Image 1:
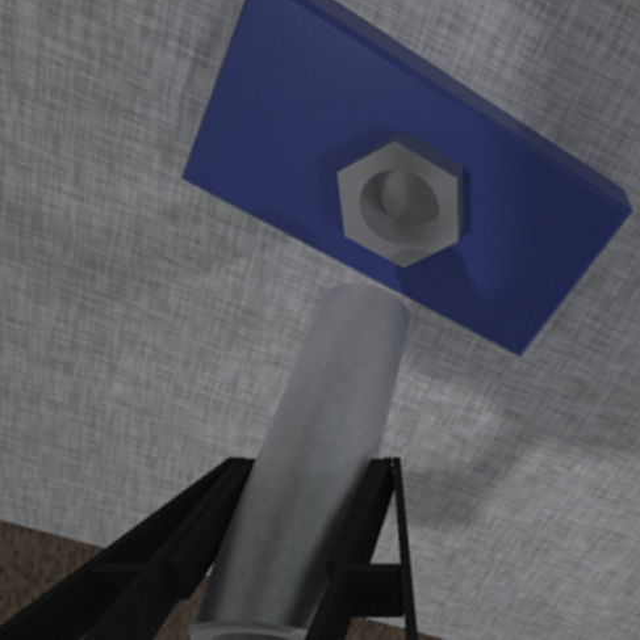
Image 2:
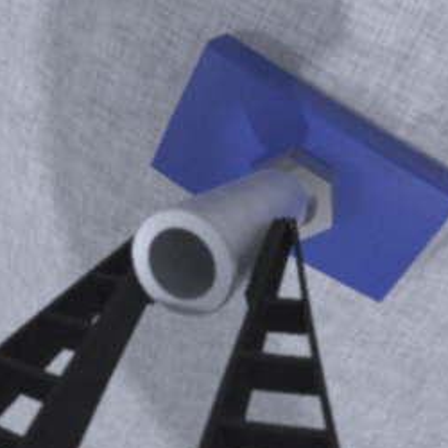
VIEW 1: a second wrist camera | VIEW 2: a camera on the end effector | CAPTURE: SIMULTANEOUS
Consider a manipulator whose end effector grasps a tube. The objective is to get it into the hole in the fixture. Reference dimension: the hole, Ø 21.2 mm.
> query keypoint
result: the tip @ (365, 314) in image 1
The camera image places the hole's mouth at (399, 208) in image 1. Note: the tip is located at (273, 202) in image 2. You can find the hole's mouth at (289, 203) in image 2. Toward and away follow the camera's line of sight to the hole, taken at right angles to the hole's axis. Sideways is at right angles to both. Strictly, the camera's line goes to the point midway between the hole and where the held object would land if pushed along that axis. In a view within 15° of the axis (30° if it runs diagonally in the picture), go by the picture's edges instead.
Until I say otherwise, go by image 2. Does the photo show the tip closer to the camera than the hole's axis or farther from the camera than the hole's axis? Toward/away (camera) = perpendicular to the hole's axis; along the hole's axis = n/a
Closer

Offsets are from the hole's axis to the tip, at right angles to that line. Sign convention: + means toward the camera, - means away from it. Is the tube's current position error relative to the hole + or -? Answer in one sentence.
The error is +.
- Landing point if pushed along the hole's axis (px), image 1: (394, 259)

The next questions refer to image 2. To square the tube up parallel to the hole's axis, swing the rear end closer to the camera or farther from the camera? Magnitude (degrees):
Farther, 16°

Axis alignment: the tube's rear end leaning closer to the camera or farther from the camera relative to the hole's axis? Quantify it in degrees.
Closer, 16°
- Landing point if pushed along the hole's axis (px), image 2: (294, 164)
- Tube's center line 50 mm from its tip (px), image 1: (296, 533)
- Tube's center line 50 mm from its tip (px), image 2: (213, 242)
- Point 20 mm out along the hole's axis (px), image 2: (276, 230)
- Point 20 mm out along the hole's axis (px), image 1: (381, 237)
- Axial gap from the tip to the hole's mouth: 29.7 mm

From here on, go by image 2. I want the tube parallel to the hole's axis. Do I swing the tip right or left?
Left

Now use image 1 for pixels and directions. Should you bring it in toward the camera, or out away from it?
In toward the camera

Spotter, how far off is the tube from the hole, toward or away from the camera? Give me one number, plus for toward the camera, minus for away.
-14.7 mm
